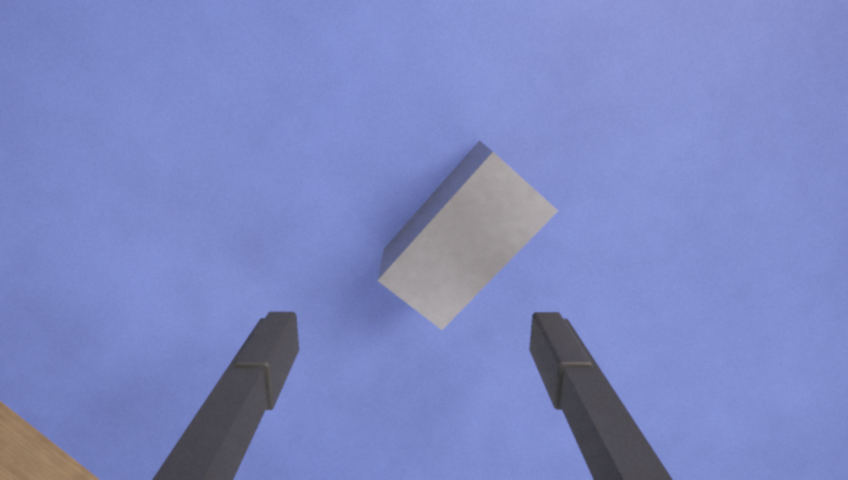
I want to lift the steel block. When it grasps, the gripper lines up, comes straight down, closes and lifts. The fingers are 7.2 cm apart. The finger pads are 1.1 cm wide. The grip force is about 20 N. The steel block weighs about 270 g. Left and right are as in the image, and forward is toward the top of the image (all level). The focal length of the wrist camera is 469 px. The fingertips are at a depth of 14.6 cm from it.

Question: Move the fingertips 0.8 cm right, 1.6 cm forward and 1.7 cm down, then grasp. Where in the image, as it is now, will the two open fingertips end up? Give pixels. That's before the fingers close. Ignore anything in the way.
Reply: [329, 264] and [544, 265]

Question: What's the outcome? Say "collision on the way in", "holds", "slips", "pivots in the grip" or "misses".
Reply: holds
